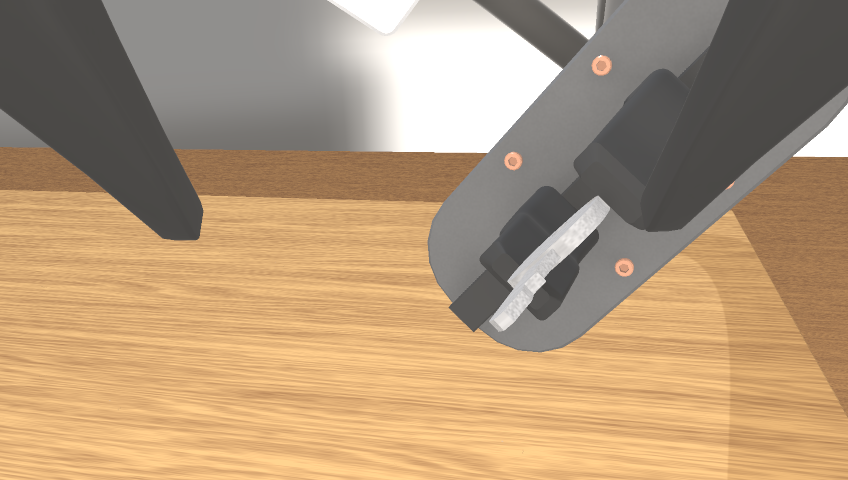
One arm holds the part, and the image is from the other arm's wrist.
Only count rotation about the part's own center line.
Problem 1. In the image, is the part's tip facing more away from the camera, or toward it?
toward
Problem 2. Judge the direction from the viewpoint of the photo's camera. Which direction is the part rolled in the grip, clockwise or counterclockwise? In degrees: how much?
clockwise, 2 deg
